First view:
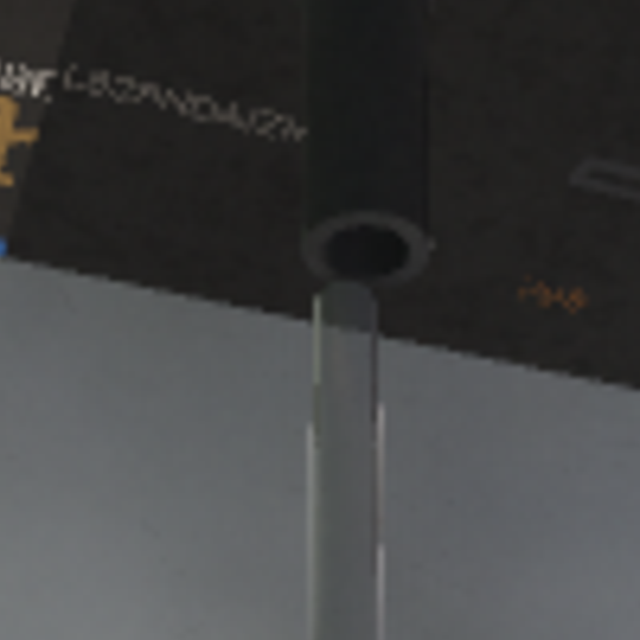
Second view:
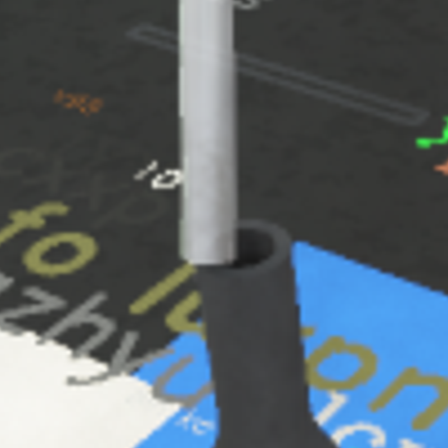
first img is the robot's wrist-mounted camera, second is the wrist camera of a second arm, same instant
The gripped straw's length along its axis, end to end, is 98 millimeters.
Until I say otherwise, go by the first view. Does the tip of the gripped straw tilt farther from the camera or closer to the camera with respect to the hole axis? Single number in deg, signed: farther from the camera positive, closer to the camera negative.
+18
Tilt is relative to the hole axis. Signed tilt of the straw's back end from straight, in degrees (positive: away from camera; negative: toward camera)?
-18°
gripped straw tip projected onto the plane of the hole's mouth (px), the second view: [211, 272]
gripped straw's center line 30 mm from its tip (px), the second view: [206, 45]
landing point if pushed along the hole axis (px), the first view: [345, 286]
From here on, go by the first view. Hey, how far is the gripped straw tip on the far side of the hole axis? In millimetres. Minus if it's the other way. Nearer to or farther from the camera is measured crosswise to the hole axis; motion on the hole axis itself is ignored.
+6.5
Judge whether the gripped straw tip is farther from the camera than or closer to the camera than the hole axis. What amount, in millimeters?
farther, 6.5 mm
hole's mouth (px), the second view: [242, 247]
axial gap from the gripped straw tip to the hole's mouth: 2.7 mm
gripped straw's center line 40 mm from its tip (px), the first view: [346, 563]
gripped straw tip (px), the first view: [345, 307]
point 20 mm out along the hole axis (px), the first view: [366, 409]
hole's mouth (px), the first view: [366, 252]
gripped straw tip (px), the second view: [208, 256]
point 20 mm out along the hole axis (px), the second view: [225, 128]
